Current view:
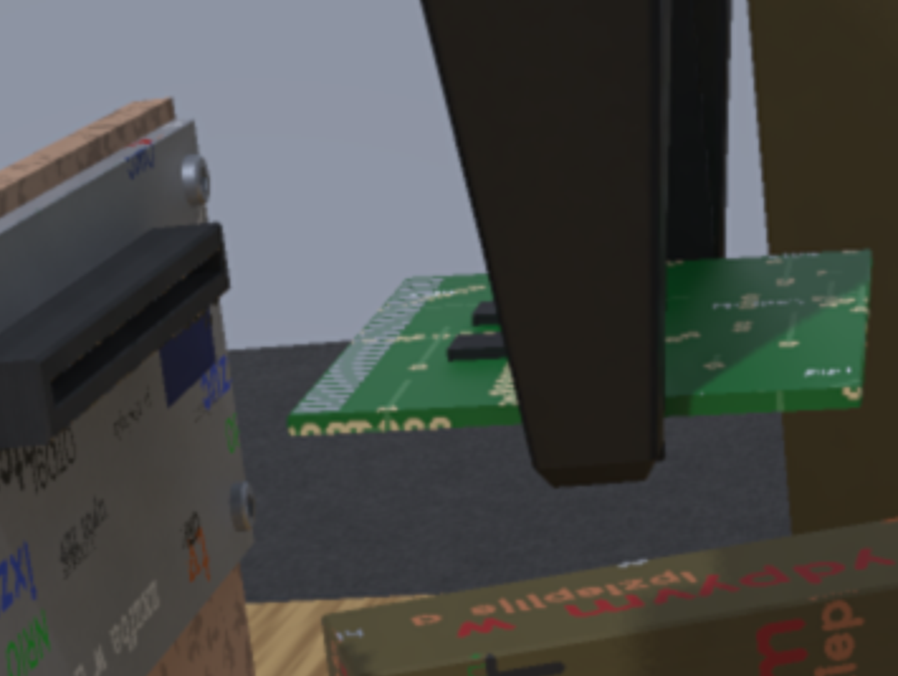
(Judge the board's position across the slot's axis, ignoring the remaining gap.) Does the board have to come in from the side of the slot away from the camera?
Yes

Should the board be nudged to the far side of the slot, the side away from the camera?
No

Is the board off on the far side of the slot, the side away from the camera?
Yes

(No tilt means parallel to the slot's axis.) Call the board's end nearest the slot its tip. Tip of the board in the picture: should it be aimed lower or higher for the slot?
lower

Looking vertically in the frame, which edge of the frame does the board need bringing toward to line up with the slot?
The top edge

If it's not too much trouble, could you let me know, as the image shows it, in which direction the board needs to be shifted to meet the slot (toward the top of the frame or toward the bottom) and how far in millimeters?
Toward the top of the frame, 4.0 mm

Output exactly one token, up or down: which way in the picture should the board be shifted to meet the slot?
up
